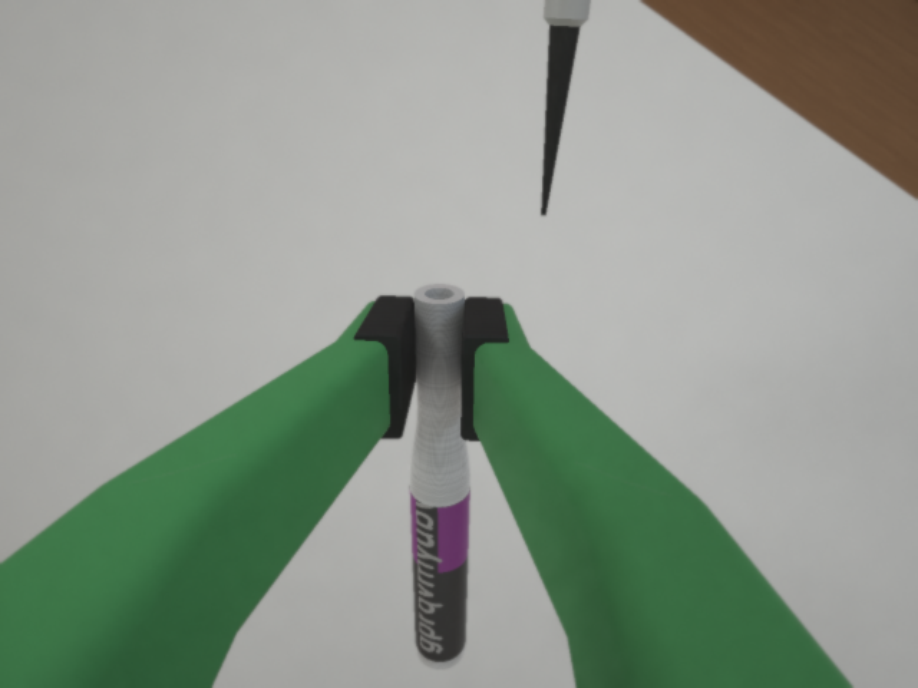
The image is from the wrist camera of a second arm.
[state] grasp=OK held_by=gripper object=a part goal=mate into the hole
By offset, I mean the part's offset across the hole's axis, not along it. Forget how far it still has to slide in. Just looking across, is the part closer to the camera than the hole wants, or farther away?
closer
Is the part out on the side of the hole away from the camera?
No
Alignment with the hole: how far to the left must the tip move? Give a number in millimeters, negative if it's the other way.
+21
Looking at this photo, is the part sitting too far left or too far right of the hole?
It's sitting too far right.
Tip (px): [543, 215]
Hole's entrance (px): [439, 293]
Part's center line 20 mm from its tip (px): [556, 100]
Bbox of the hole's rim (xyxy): [424, 287, 453, 299]
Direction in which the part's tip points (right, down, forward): [-0.04, 0.87, 0.50]
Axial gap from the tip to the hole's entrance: 25 mm
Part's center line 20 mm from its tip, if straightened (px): [553, 100]
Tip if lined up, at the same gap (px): [438, 189]
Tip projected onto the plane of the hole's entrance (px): [533, 331]
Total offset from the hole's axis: 28 mm
